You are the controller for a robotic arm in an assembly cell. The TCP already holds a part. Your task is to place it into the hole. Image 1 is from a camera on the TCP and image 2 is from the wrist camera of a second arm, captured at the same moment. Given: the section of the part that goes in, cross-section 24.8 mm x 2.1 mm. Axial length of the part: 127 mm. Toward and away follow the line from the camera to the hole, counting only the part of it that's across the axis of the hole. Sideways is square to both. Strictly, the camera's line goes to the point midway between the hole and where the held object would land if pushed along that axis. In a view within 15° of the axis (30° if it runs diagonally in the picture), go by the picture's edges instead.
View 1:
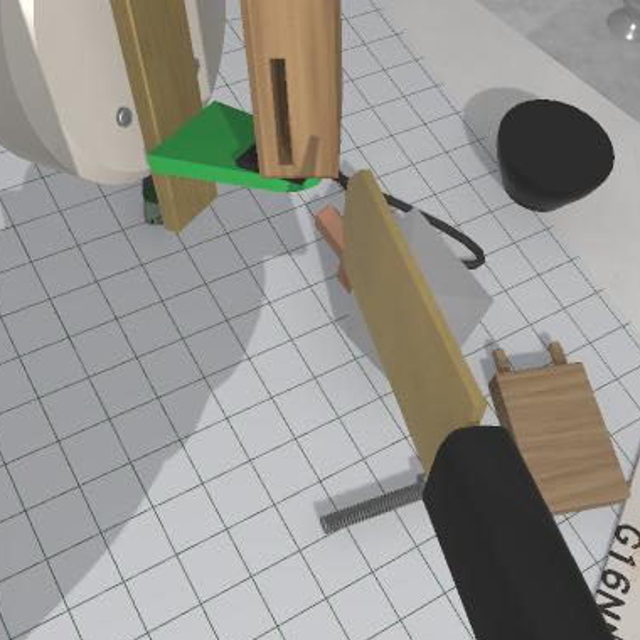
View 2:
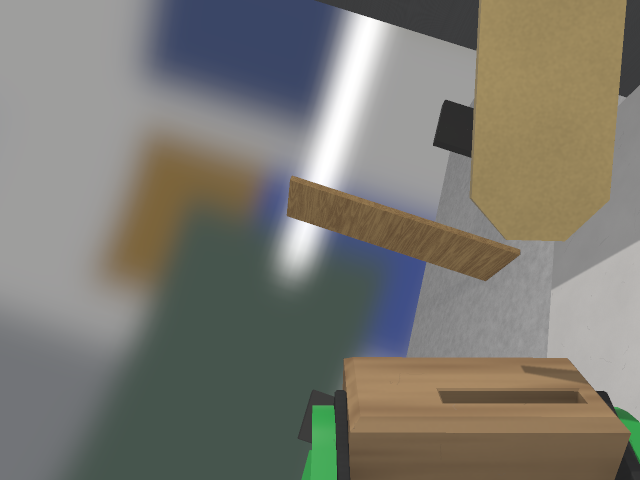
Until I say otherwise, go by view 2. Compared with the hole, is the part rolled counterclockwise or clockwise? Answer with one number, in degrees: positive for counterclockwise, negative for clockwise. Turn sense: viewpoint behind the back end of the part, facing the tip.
-8
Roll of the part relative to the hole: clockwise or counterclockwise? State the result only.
clockwise
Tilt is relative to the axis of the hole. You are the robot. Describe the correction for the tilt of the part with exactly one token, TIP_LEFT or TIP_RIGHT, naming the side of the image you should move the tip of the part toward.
TIP_LEFT
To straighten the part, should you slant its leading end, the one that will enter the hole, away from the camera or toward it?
away
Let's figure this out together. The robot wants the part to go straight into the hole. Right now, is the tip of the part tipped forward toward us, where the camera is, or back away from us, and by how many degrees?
Forward toward us, 14 degrees.
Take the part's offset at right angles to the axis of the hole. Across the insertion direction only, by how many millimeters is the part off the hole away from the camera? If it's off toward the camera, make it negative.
+17.0 mm
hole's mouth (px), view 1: (281, 115)
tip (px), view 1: (347, 200)
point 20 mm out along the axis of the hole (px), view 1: (274, 163)
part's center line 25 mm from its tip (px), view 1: (379, 273)
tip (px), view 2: (534, 240)
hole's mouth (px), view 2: (512, 395)
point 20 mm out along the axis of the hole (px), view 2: (533, 299)
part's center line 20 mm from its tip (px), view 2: (541, 135)
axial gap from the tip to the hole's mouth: 0.0241 m
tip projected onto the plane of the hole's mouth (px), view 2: (512, 344)
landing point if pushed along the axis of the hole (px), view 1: (349, 141)
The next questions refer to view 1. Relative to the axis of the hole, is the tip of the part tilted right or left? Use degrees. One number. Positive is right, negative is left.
-16
